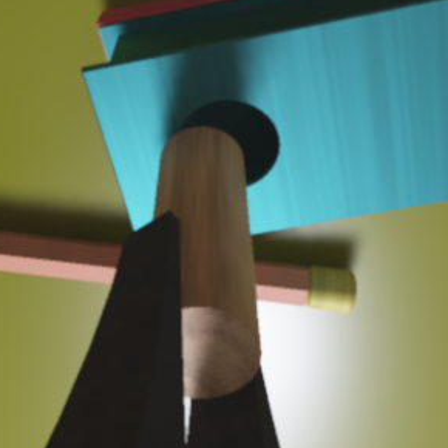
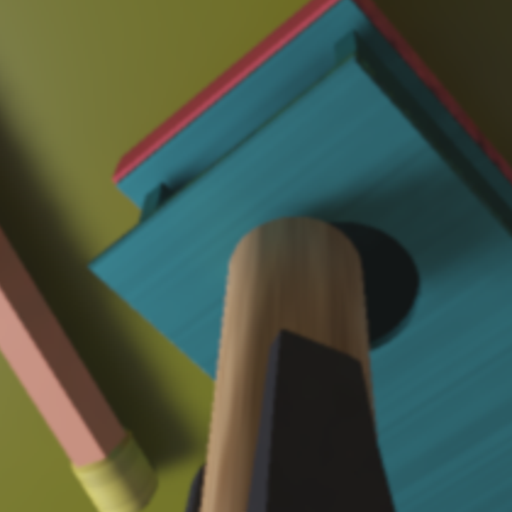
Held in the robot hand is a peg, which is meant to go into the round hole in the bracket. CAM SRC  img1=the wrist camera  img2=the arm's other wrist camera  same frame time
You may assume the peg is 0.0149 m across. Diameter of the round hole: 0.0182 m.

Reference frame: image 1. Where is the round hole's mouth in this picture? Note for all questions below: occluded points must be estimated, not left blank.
(227, 147)
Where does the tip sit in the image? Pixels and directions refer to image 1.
(201, 163)
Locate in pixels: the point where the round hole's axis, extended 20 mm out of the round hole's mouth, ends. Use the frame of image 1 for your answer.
(231, 215)
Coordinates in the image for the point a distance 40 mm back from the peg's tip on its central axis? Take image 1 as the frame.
(199, 337)
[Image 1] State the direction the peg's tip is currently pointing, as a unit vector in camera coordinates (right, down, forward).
[0.01, -0.45, 0.89]
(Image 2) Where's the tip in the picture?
(295, 274)
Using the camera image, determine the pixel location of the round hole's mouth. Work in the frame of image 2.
(340, 291)
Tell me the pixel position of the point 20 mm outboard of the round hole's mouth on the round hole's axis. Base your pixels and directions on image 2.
(347, 406)
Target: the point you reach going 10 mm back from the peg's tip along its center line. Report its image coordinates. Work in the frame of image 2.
(294, 326)
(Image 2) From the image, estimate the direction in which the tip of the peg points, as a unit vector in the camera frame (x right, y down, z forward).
[0.01, -0.45, 0.89]
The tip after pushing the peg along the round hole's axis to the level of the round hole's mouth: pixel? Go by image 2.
(295, 273)
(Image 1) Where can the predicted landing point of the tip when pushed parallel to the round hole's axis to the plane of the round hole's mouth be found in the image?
(201, 163)
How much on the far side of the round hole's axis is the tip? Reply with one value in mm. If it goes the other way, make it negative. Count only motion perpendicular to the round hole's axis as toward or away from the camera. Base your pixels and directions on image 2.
-2.5
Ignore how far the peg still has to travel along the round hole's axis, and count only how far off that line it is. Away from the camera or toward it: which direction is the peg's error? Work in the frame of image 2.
Toward the camera.
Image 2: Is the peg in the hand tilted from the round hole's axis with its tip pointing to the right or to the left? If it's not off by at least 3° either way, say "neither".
neither
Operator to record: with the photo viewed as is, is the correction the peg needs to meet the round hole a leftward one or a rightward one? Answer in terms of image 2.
Rightward
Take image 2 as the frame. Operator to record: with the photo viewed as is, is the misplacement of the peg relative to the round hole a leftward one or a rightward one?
Leftward
